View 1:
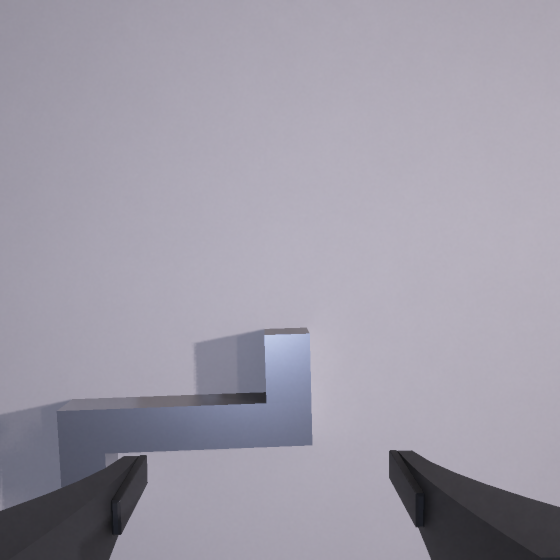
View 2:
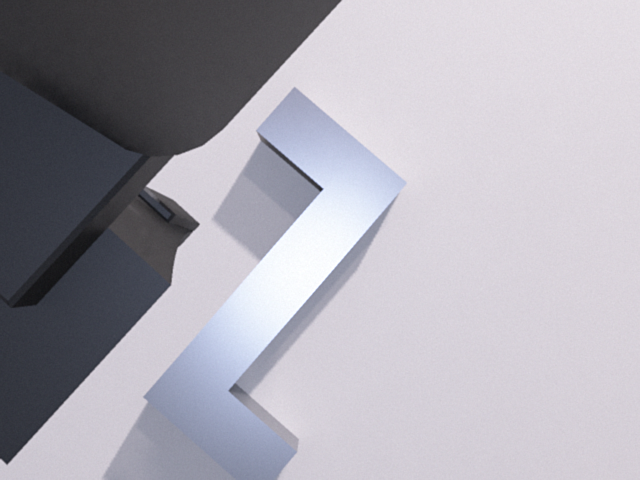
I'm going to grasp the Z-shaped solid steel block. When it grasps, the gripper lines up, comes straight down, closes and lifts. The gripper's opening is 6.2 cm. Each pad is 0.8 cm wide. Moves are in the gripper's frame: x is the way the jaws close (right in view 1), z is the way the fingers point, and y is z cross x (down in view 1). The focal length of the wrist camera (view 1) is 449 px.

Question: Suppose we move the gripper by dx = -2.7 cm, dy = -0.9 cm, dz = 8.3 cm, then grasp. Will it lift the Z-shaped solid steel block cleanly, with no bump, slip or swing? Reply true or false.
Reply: false

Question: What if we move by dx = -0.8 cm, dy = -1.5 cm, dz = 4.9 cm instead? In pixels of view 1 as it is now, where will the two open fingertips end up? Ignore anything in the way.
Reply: [159, 363] and [330, 360]

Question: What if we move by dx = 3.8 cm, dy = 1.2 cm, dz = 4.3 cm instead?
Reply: [287, 440] and [459, 437]

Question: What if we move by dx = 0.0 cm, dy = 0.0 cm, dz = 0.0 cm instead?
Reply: [146, 468] and [386, 463]
